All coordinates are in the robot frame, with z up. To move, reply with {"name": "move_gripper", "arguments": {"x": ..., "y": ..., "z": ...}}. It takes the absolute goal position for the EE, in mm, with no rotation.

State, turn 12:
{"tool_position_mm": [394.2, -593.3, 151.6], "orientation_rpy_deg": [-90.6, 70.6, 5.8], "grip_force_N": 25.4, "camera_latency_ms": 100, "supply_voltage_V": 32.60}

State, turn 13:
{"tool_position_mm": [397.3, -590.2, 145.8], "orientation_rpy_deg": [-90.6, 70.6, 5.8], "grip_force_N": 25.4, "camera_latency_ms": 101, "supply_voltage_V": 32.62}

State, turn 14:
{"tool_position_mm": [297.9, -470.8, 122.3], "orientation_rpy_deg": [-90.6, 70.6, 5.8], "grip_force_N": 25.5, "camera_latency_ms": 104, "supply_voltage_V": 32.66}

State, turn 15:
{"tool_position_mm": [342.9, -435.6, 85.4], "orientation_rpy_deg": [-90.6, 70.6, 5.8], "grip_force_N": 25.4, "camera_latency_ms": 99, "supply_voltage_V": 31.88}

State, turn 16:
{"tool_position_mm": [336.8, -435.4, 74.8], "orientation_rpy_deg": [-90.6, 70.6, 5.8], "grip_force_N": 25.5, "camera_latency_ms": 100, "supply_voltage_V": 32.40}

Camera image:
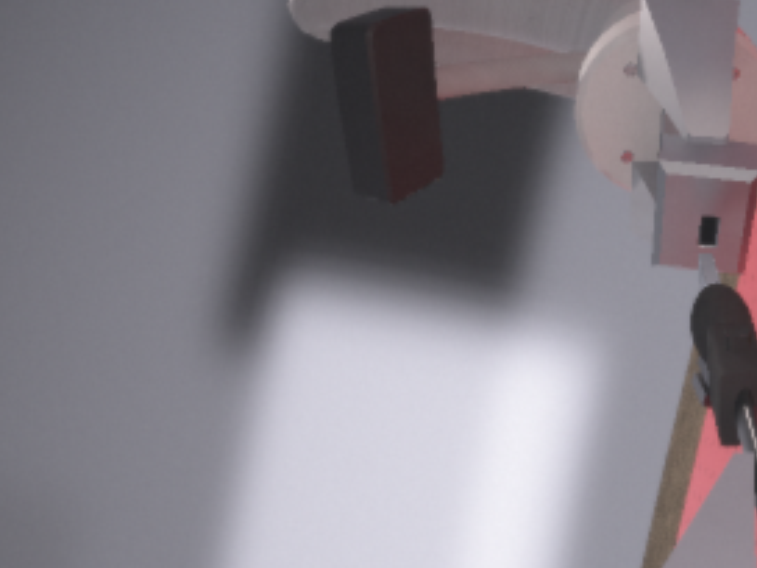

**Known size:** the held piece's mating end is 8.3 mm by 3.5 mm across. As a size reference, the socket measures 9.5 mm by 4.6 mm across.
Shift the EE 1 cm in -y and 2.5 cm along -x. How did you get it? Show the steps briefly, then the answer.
Now at [336.8, -435.4, 74.8]
Move by [-25.0, -10.0, 0.0]
x: 336.8 - 25.0 = 311.8
y: -435.4 - 10.0 = -445.4
z: 74.8 + 0.0 = 74.8
=> {"name": "move_gripper", "arguments": {"x": 311.8, "y": -445.4, "z": 74.8}}

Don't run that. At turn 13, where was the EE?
[397.3, -590.2, 145.8]

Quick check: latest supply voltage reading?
32.40 V
